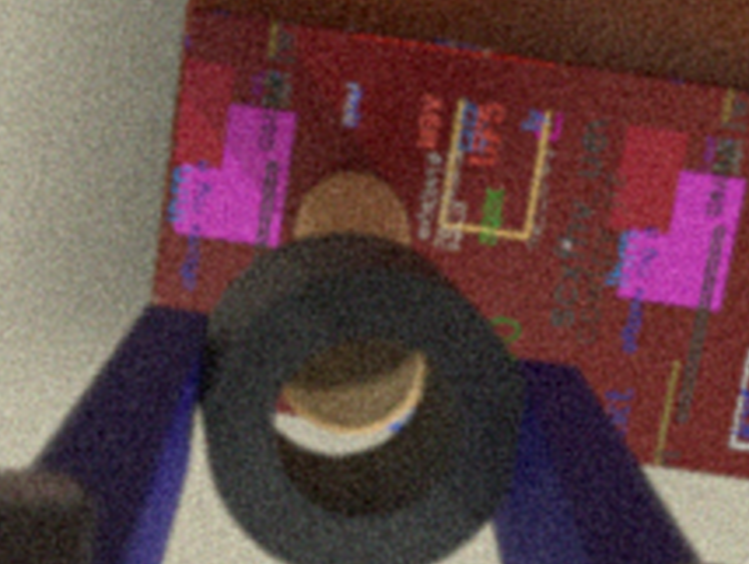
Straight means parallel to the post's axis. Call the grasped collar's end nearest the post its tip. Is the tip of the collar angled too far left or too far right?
Too far left
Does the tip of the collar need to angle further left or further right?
Further right
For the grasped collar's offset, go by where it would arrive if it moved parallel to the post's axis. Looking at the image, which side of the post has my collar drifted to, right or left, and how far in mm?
Left, 0.9 mm
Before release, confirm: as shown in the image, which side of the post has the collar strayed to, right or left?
Left
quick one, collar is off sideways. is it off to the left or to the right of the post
to the left
